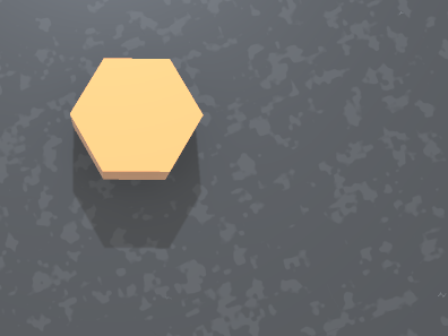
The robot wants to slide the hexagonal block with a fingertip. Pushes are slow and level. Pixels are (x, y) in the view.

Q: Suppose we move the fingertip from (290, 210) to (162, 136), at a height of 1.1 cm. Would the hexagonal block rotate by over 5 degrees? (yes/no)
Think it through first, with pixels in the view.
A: In the view, it goes mostly left.
The center of mass is at (135, 121).
The push's line passes through the center of mass.
Pushing left, through the center of mass, slides it with almost no turn.
Answer: no
